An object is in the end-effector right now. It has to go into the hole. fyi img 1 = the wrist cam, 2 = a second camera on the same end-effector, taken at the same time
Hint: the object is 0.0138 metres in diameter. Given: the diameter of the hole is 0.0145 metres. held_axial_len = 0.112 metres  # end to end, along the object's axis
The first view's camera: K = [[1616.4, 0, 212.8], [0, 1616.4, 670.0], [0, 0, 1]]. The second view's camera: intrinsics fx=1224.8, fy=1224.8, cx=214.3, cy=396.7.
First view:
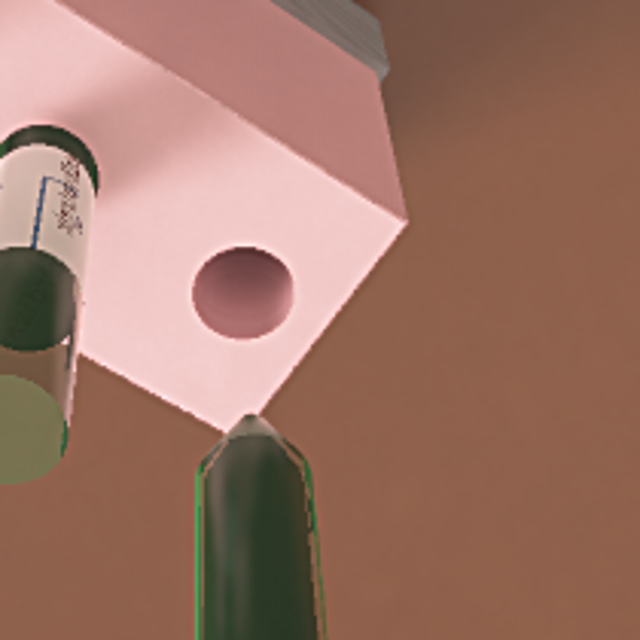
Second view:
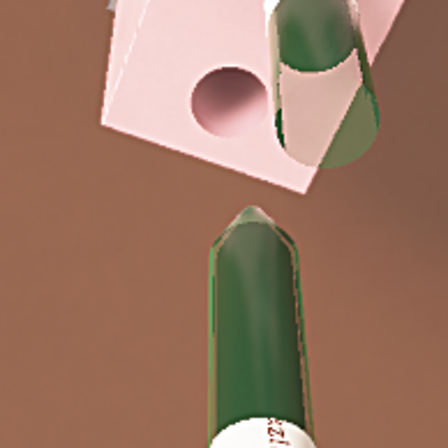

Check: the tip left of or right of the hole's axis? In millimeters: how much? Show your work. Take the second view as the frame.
Tip at [252, 215], hole at [229, 103]
Gap along the axis ≈ 38.5 mm
Pushed straight in, it lands at [246, 100]
Its miss has a component of 16.4 px right
Scale that way ≈ 5.41 px/mm
Offset = 16.4 / 5.41 = 3.0 mm
=> right, 3.0 mm
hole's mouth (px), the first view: [243, 294]
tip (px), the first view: [251, 425]
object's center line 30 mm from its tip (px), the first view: [258, 579]
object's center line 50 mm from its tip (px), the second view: [260, 426]
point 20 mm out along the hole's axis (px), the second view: [231, 158]
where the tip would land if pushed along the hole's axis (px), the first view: [244, 274]

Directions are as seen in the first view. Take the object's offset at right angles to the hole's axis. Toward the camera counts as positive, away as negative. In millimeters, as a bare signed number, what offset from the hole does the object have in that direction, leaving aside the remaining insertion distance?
3.1

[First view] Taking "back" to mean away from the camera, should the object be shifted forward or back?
back

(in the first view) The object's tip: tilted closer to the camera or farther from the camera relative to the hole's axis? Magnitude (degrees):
0 degrees
